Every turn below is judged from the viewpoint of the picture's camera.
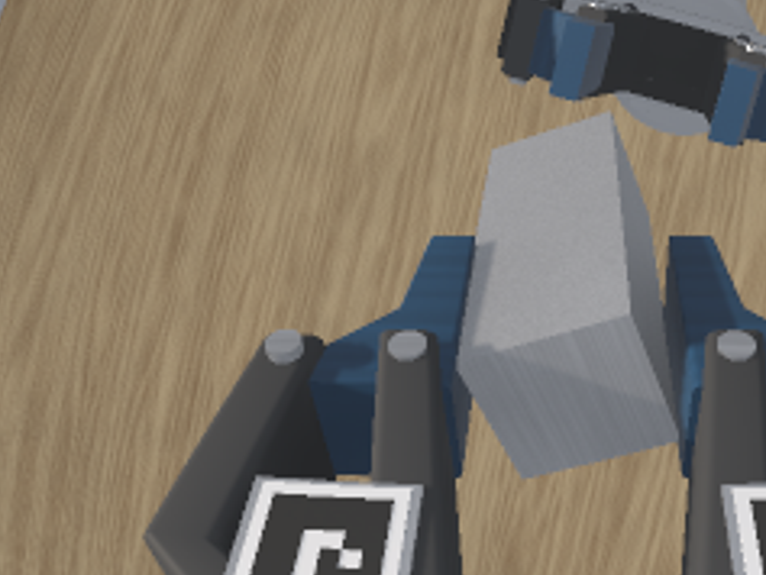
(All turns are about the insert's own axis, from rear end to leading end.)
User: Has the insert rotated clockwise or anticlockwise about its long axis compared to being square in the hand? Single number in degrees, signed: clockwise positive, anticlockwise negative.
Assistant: -20
